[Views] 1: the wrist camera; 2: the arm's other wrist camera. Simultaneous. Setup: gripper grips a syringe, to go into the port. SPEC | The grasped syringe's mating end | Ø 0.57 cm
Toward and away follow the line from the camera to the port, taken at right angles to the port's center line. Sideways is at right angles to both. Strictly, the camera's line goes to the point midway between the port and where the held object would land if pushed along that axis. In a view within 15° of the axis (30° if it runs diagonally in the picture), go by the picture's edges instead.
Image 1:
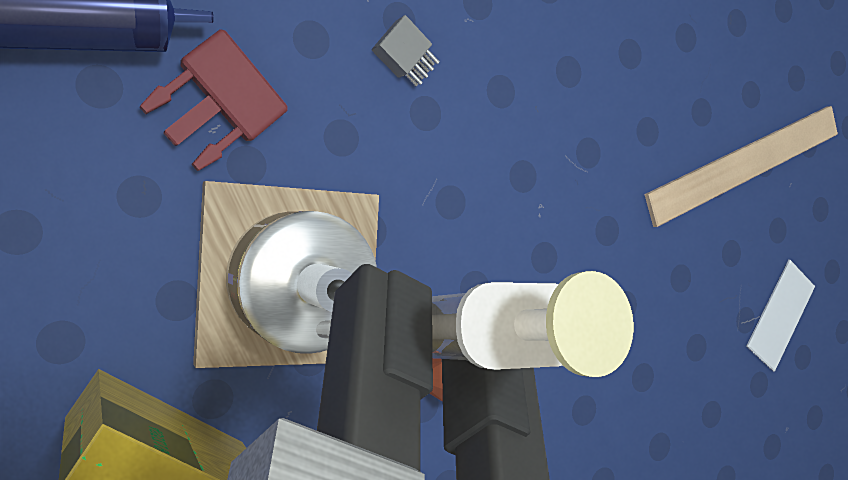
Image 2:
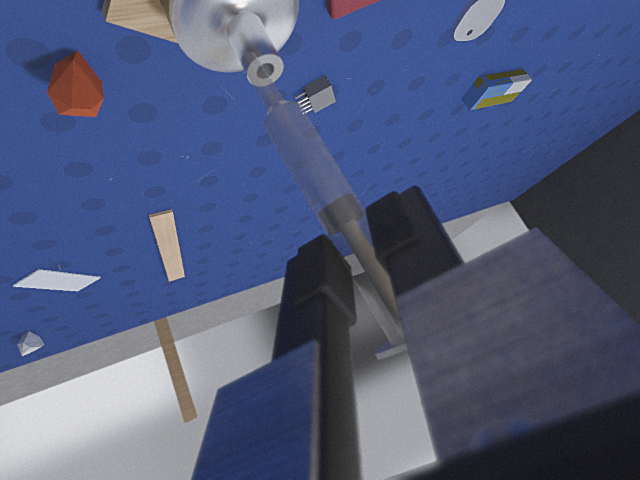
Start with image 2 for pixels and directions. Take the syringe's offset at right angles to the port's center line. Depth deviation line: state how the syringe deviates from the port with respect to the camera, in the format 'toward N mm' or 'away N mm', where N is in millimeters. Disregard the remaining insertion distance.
toward 10.5 mm
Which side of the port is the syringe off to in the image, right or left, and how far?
Left, 3.0 mm
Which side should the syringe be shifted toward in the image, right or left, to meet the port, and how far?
Right, 3.0 mm
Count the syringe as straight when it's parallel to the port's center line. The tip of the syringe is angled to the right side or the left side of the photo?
It is angled to the left side.
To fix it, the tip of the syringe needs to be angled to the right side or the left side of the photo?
It needs to be angled to the right side.
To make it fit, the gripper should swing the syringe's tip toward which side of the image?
Right
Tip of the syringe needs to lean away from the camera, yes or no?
Yes
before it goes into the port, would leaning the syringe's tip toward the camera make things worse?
yes
